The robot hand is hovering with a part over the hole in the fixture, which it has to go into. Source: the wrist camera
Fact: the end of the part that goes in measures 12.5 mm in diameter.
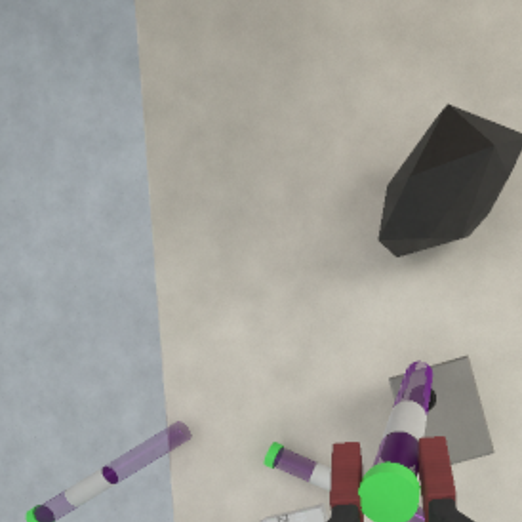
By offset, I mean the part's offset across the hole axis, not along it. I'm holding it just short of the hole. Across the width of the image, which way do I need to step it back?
To the right.

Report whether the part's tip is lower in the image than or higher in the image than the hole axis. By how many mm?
higher, 11 mm

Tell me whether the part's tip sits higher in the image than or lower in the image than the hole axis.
higher

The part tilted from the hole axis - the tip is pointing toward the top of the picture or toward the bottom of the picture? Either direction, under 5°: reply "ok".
up

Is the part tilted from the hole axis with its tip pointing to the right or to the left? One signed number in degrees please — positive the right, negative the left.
4

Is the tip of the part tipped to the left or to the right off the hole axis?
right

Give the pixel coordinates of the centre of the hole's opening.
(422, 398)

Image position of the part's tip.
(419, 374)

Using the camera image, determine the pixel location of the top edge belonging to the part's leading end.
(418, 362)

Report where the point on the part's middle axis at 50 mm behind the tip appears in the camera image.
(409, 413)

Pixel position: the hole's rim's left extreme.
(408, 398)

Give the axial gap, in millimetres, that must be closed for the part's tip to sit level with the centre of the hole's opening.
Unclear from nearly end-on: about 1 to 25 mm. A side view would settle it.

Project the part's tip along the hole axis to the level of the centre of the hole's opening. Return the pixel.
(419, 376)
